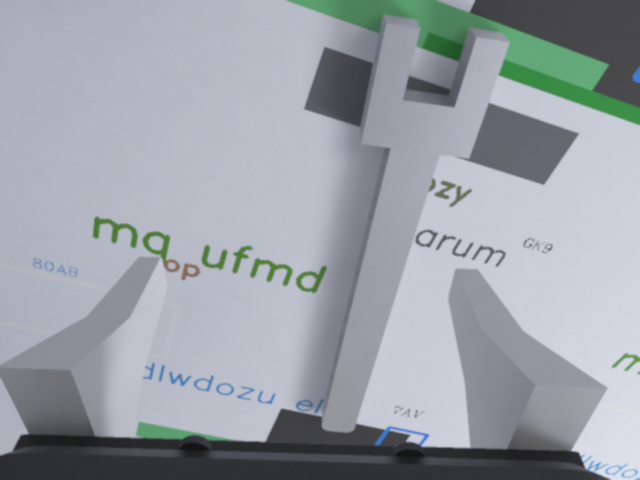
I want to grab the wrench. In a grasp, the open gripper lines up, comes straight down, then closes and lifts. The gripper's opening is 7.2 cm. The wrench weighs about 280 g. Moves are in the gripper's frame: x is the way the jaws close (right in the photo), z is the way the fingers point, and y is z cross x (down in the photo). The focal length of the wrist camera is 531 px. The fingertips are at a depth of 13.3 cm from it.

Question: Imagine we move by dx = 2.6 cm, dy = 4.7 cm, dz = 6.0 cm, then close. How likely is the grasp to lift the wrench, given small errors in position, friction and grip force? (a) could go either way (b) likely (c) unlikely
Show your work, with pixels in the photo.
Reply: Open fingertips: (283, 267) and (464, 274)
Their height above the table: 0.5 cm
Way in: clear.
The fingers overlap it by 0.4 cm from their tips.
Width at the pads: 1.7 cm
Once gripped, the pads press on it about 5° from head-on.
Weight: about 280 g
Center of mass: (381, 262), 0.4 cm horizontally from the middle of where it's gripped
The pads can hold that.
Answer: b
